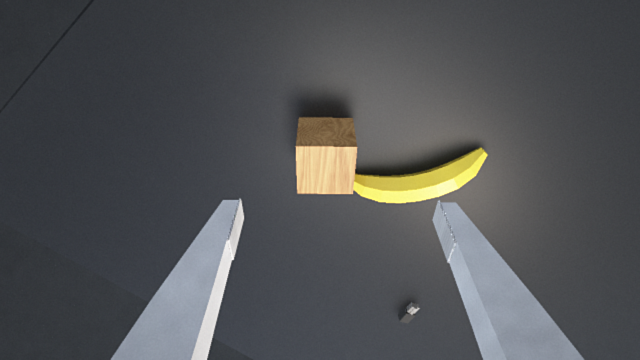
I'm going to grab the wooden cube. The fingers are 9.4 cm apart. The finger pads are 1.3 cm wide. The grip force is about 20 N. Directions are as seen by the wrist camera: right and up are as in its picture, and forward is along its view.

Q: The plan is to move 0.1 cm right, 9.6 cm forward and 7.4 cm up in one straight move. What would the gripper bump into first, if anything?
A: Nothing

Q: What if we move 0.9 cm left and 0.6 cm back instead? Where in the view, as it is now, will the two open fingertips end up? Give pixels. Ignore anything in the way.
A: (220, 209) and (420, 211)

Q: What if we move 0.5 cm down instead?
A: (242, 218) and (434, 220)

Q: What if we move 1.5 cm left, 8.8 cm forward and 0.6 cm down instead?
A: (248, 207) and (375, 208)

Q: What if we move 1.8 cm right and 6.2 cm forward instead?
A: (289, 200) and (431, 202)

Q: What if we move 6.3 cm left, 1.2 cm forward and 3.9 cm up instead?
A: (126, 131) and (306, 133)

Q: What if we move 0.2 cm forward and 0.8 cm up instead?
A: (243, 191) and (433, 193)

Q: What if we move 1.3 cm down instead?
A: (242, 234) and (435, 236)

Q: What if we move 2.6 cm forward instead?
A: (253, 204) and (420, 206)
